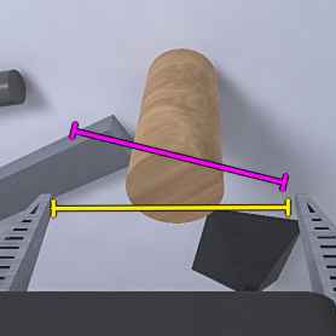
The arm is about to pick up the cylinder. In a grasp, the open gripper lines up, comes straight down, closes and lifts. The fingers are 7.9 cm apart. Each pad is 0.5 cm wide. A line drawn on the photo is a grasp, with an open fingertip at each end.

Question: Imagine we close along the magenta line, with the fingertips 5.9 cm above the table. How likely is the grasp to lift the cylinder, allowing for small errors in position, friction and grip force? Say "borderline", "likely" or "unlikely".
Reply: likely
